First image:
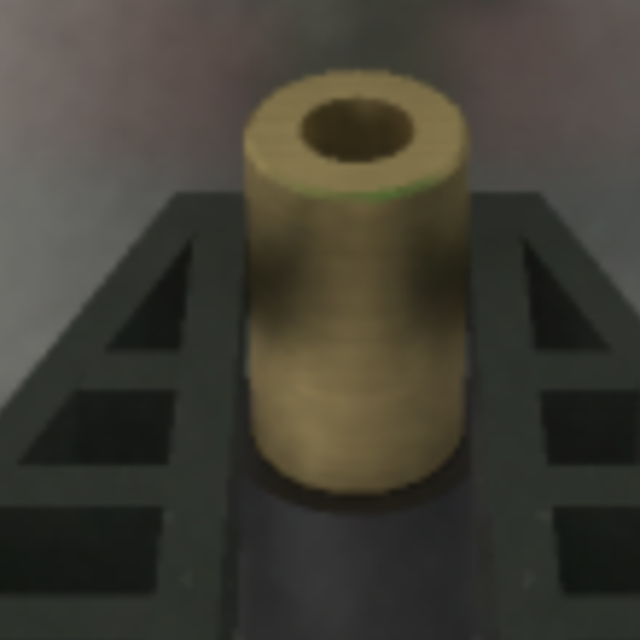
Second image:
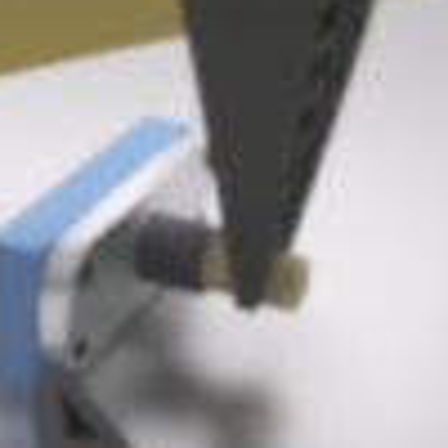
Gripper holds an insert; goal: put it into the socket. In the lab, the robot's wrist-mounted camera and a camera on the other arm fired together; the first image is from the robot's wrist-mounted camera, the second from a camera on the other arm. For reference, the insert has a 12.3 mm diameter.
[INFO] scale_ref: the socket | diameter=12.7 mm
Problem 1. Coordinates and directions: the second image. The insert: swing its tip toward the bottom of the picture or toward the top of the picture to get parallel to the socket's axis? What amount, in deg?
0 degrees

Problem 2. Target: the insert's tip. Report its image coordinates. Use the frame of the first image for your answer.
x=357, y=422

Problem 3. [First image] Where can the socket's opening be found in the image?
x=357, y=425

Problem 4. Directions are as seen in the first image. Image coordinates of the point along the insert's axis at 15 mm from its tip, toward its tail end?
x=357, y=216

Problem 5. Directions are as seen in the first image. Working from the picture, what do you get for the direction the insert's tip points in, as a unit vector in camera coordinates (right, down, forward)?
[0.00, 0.82, 0.58]

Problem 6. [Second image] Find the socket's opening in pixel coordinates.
x=210, y=261

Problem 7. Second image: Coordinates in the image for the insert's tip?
x=210, y=261

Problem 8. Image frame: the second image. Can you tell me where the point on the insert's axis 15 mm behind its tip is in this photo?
x=277, y=279

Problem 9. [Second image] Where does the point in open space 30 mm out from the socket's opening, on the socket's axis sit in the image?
x=344, y=296

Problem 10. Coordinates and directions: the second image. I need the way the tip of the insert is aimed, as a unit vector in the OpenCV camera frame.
[-0.87, -0.26, 0.43]

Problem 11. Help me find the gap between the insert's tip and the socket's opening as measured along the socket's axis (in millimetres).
0

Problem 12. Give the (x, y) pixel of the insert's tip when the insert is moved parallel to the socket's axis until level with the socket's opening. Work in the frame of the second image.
x=210, y=261

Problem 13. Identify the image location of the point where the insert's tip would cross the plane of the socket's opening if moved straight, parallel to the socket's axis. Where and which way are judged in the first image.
x=357, y=424
